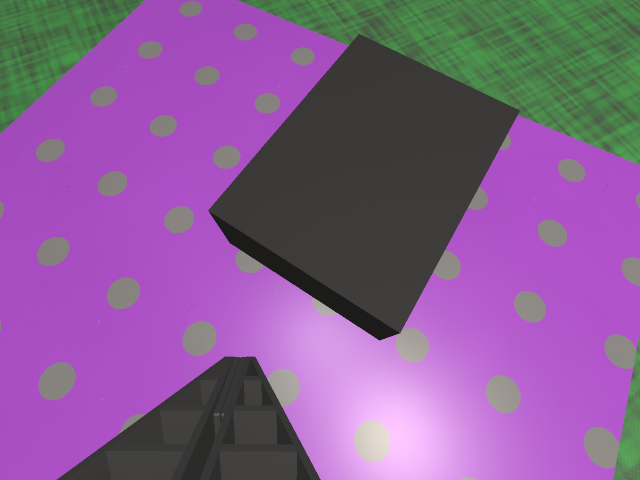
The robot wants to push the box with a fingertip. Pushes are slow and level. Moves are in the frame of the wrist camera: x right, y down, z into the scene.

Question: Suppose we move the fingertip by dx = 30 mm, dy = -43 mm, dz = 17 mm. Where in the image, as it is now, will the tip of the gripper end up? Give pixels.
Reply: (316, 261)

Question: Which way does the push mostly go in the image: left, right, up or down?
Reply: up

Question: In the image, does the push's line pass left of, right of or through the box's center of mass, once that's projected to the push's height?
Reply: Through it

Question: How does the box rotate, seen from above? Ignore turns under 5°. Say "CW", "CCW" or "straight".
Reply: straight
